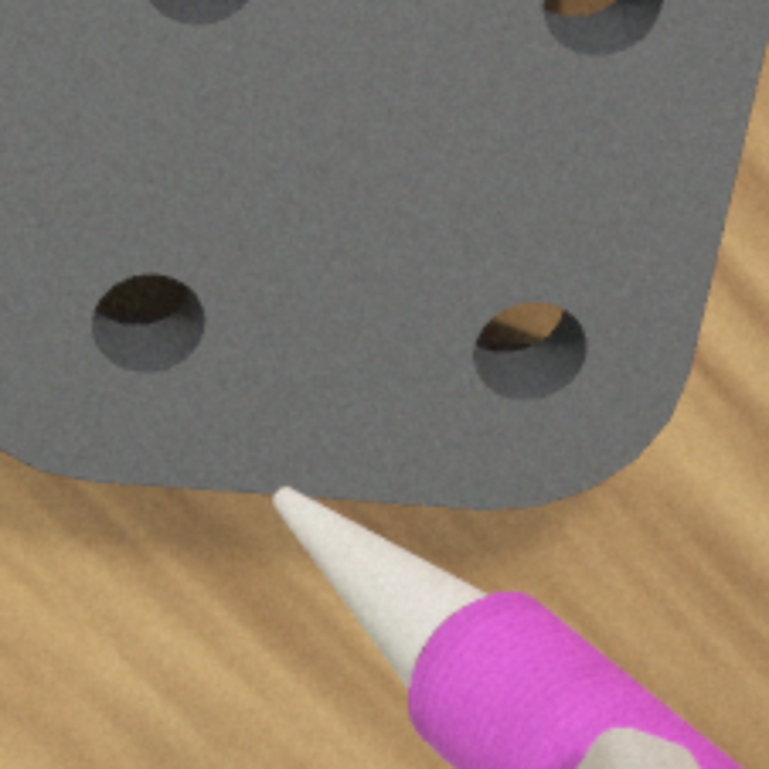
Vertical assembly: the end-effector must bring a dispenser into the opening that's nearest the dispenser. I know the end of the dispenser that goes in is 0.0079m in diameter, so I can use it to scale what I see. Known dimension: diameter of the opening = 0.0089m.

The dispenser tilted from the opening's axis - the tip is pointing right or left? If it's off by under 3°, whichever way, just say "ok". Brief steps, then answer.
Tip at [283, 498]
20 mm back along its center line: [482, 671]
If it were straight, that would be at [337, 697]
The difference has a component of 148.8 px right
At about 17.41 px/mm, that's 148.8 / 17.41 = 8.5 mm
Its rear end leans asin(8.5 / 20) = 25° that way, so its tip points left
So: Left
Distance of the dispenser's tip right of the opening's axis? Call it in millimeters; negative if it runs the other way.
6.3
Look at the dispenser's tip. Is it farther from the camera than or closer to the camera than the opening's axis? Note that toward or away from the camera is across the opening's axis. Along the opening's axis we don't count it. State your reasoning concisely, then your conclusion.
Tip at [283, 498], opening at [148, 323]
Gap along the axis ≈ 37.6 mm
Pushed straight in, it lands at [206, 218]
Its miss has a component of 90.1 px closer to the camera
Scale that way ≈ 11.25 px/mm
Offset = 90.1 / 11.25 = 8.0 mm
So: Closer
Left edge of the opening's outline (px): [92, 336]
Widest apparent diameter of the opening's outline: 114 px
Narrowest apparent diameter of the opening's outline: 98 px
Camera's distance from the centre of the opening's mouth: 22.1 cm
